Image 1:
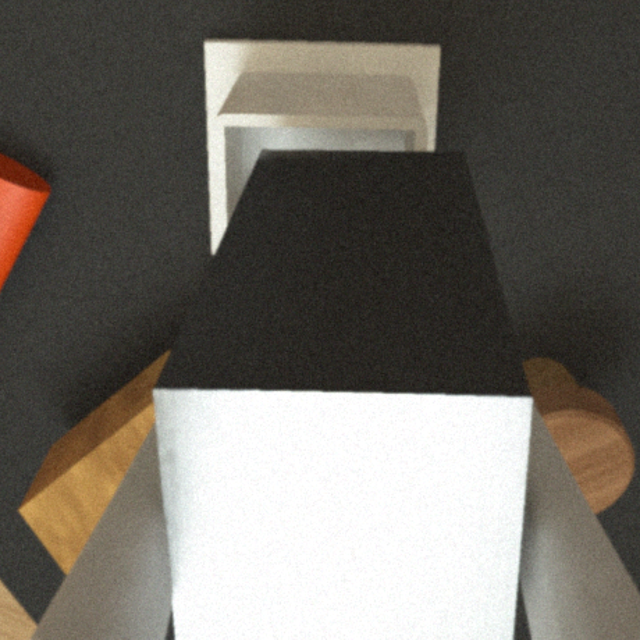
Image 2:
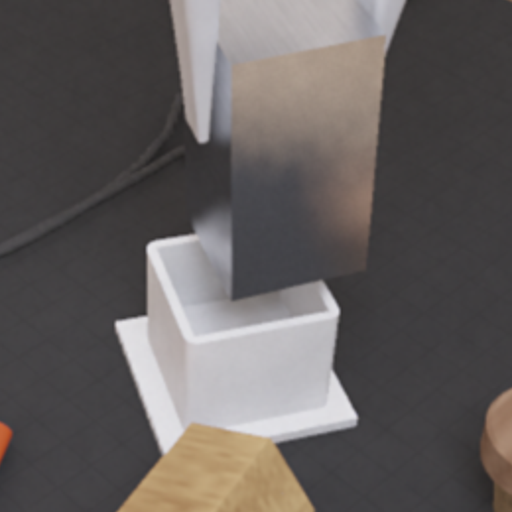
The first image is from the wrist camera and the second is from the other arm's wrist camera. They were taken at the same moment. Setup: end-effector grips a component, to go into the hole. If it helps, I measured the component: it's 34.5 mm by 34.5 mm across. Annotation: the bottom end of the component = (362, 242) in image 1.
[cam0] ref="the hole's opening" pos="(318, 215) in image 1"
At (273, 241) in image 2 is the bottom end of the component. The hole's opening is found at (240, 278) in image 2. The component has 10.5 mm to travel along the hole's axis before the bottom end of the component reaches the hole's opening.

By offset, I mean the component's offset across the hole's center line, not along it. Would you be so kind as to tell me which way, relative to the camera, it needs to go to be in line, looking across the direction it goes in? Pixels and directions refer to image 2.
Toward the camera

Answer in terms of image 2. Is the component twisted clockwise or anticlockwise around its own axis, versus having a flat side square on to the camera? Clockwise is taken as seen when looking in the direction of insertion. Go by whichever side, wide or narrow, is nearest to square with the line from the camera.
Anticlockwise

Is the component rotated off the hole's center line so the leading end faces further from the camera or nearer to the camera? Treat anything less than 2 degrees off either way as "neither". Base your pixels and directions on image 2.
neither

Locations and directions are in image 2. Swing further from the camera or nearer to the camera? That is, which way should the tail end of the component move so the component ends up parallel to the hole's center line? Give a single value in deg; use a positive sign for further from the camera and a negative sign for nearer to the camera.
1

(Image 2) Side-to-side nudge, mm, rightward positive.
-7.6 mm

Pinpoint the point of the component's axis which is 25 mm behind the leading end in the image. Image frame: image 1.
(357, 318)

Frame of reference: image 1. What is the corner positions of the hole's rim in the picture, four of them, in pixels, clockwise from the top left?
(224, 125), (415, 130), (406, 299), (228, 295)

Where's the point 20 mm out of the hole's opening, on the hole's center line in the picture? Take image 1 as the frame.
(314, 266)

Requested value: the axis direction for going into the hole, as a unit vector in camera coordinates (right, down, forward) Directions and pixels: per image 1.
[-0.01, -0.31, 0.95]

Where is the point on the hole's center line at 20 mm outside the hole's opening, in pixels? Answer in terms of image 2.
(244, 216)

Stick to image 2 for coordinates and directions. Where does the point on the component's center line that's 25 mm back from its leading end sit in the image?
(275, 161)

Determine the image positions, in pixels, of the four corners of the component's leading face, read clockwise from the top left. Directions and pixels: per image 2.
(186, 215), (312, 187), (365, 270), (231, 301)

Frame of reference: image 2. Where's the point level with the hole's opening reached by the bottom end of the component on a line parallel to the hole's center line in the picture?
(271, 273)

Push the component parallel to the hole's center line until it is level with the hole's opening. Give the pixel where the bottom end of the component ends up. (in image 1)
(361, 217)

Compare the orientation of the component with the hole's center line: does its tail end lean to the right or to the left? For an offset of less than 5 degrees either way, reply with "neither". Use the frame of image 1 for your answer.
neither

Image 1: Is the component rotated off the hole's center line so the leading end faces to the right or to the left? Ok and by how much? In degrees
Right, 2 degrees
